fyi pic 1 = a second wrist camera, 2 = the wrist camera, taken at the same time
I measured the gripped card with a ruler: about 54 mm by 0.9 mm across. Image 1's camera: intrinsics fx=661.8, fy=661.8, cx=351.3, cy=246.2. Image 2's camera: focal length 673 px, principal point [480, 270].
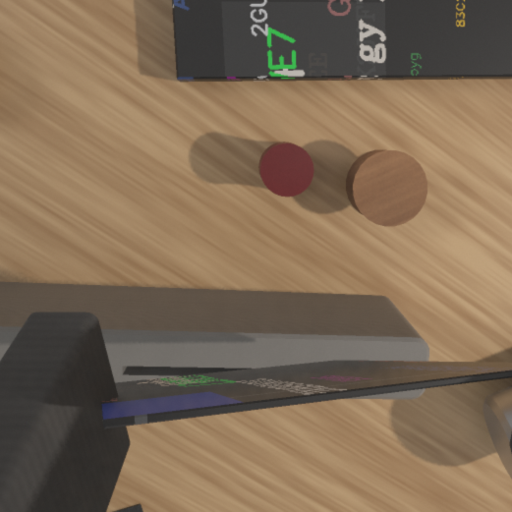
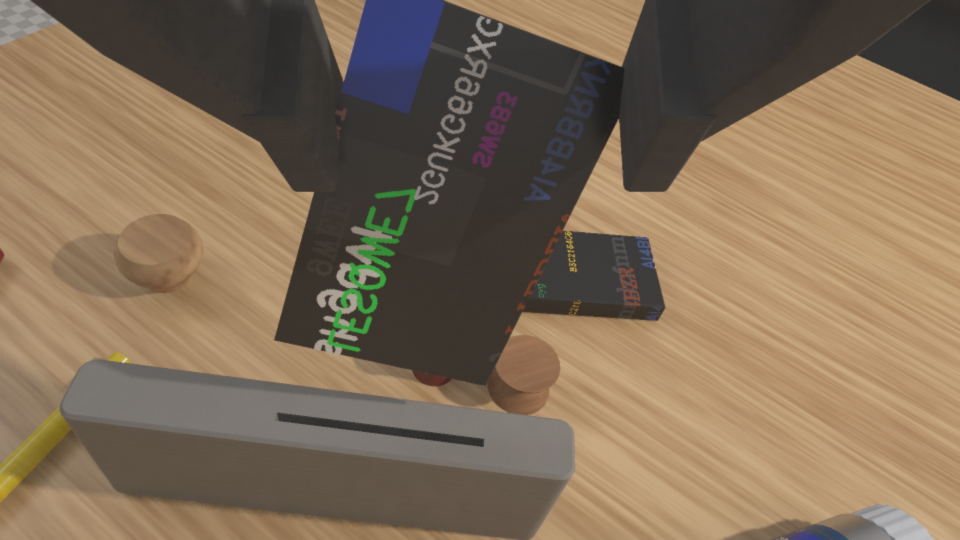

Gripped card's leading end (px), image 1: [226, 373]
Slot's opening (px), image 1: [232, 372]
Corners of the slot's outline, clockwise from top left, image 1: [122, 365], [337, 369], [337, 378], [122, 375]
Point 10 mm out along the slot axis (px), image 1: [231, 386]
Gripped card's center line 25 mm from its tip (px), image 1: [249, 376]
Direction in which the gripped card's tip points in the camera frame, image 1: [-0.35, 0.15, 0.92]
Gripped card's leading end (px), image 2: [384, 363]
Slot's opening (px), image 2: [380, 429]
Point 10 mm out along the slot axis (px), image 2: [382, 412]
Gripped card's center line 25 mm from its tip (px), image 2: [414, 284]
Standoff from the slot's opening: 21.2 mm
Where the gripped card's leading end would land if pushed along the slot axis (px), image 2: [381, 404]
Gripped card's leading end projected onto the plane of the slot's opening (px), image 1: [229, 344]
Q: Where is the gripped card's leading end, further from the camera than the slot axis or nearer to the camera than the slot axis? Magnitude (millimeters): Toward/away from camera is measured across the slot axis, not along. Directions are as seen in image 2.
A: 7.5 mm further
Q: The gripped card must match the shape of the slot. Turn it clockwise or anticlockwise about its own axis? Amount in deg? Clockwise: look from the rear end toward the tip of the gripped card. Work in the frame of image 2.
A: 5° clockwise
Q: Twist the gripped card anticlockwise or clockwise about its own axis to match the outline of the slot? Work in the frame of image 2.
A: Clockwise
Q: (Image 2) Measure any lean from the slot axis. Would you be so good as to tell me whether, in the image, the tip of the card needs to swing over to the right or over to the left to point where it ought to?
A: It needs to swing 13° over to the right.
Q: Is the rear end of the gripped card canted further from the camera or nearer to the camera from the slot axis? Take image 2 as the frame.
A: Further
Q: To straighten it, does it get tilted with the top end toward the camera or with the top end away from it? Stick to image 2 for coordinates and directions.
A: Top toward
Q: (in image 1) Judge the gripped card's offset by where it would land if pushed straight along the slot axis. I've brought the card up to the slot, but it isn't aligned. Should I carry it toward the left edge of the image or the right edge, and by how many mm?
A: The right edge, 1.5 mm
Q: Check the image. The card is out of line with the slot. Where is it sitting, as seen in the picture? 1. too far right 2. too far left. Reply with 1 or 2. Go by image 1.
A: 2
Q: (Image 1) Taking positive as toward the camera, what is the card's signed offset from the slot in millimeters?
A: +7.4 mm
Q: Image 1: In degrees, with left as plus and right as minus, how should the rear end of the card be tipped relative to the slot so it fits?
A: +11°
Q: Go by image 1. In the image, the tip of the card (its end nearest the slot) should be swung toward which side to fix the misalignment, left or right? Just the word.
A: right
